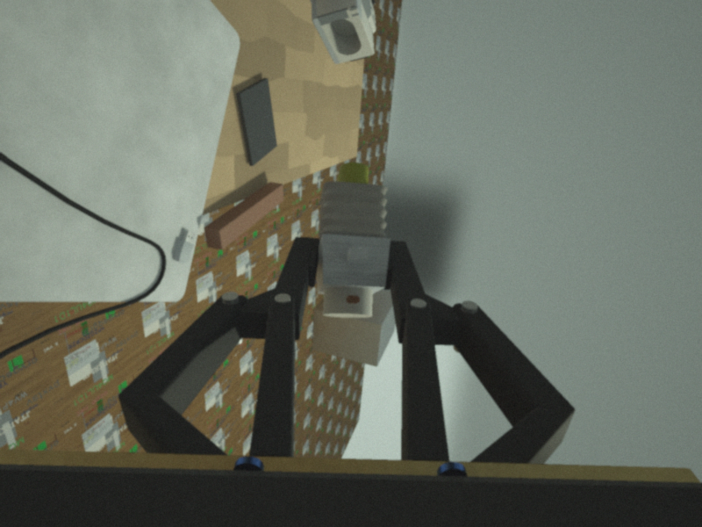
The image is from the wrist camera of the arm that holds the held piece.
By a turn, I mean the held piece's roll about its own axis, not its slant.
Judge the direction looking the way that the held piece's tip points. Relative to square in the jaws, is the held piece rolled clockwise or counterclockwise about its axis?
clockwise
